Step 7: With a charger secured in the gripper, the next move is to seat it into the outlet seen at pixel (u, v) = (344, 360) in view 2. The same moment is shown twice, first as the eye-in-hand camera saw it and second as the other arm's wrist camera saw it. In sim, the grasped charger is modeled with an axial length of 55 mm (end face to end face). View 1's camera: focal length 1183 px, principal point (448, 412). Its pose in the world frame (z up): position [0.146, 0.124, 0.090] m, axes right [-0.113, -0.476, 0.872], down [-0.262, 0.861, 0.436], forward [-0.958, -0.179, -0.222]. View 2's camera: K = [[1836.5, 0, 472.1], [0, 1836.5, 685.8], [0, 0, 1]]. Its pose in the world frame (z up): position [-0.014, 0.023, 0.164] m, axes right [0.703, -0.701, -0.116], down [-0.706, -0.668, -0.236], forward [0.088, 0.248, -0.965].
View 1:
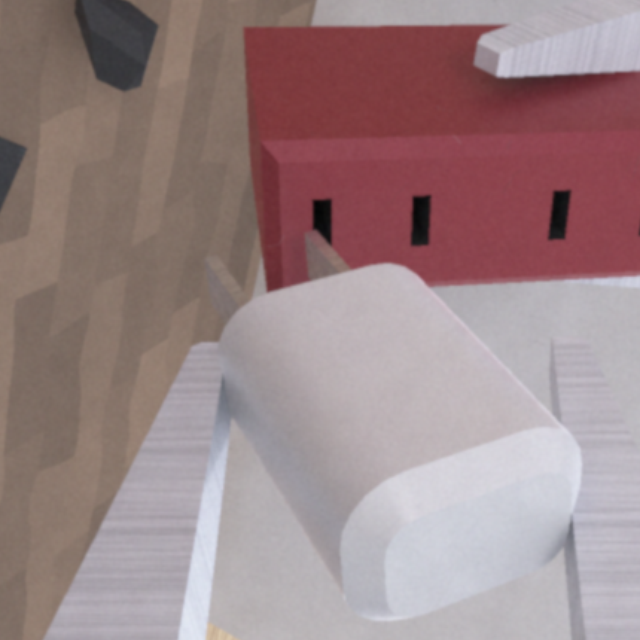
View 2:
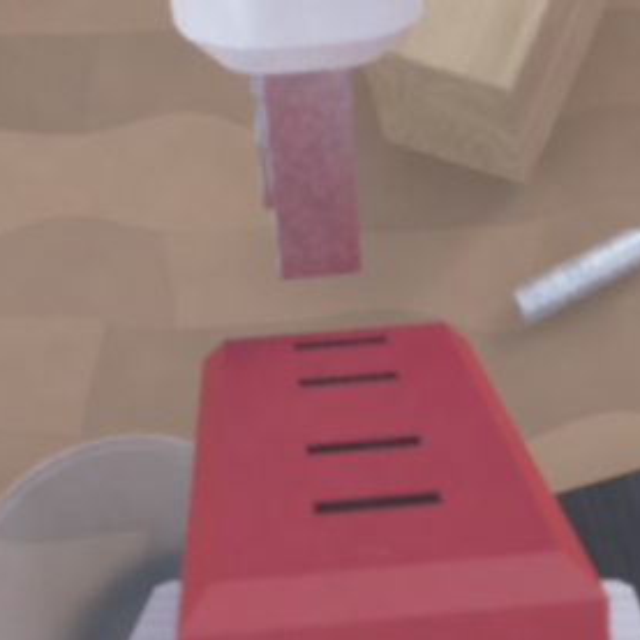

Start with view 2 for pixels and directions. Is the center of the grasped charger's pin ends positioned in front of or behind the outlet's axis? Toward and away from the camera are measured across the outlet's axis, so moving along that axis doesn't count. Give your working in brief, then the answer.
View 2: tip at (310, 239), outlet at (344, 360)
View 1: tip at (262, 264), outlet at (371, 223)
Let g be the gap along the axis, d the offset away from view 2's camera, and s the offset to the right in view 2
s ≈ -1.8 mm
In view 2 it looks 9.8 mm out along the axis: 0.98 g + 0.21 d = 9.8
In view 1 it looks -14.2 mm across the axis (right is positive): -0.96 d + 0.29 s = -14.2
Solving: g = 6.9 mm, d = 14.2 mm
=> behind
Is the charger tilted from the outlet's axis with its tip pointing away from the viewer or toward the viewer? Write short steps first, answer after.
If it were straight, the charger would be seen about 81° from end-on
It's seen about 65° from end-on
Its tail end leans 81 - 65 = 16° toward the viewer, so its tip points away from the viewer
=> away
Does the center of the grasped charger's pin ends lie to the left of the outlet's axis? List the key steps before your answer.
Tip at (310, 239), outlet at (344, 360)
Gap along the axis ≈ 6.9 mm
Pushed straight in, it lands at (318, 324)
Its miss has a component of 22.6 px to the left
Scale that way ≈ 12.73 px/mm
Offset = 22.6 / 12.73 = 1.8 mm
=> yes
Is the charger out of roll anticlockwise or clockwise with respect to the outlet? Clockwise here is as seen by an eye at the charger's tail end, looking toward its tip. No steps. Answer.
anticlockwise
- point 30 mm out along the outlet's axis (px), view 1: (409, 352)
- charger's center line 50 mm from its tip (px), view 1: (454, 511)
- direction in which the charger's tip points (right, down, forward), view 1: [-0.46, -0.54, 0.70]
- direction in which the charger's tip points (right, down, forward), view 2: [0.02, 0.77, 0.63]
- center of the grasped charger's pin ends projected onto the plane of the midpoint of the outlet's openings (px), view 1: (259, 237)
